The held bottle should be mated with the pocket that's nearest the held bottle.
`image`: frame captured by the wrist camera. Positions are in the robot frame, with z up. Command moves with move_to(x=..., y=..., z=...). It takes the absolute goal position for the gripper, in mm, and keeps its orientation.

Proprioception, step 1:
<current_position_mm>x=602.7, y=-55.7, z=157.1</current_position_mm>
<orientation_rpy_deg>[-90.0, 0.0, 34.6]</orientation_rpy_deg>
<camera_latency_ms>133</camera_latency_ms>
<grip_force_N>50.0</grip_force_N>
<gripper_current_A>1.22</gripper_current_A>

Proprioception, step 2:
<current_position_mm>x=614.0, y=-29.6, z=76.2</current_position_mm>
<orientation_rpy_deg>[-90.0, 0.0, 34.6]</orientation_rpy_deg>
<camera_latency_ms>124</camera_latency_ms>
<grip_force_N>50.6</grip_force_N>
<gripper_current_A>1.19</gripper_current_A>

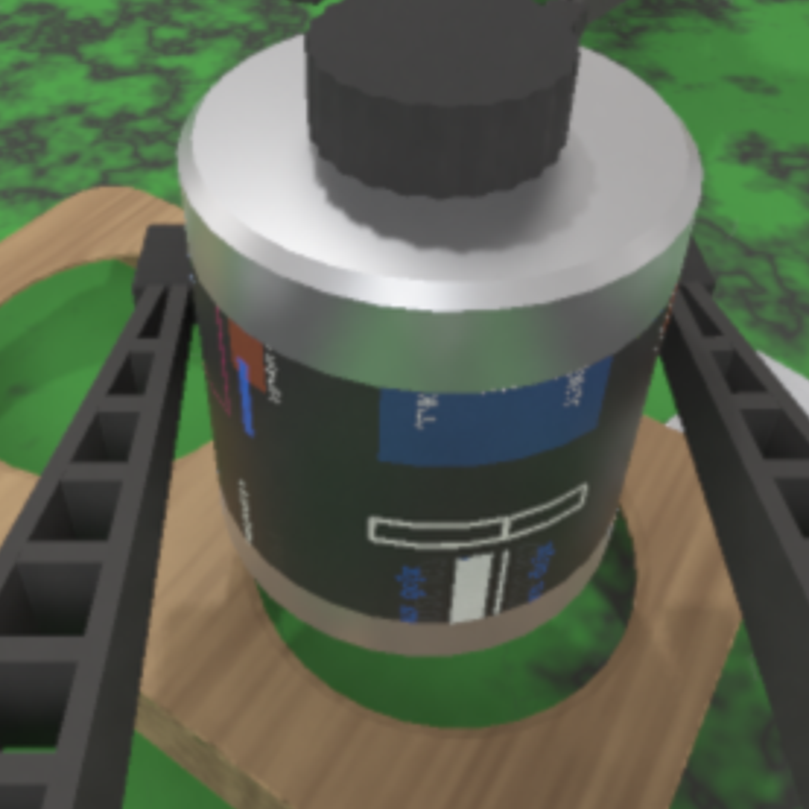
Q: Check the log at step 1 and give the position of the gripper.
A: x=602.7, y=-55.7, z=157.1
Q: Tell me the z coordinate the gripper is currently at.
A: 76.2
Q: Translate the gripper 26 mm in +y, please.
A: move_to(x=614.0, y=-3.6, z=76.2)
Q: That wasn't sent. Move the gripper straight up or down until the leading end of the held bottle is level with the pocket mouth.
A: move_to(x=614.0, y=-29.6, z=61.2)
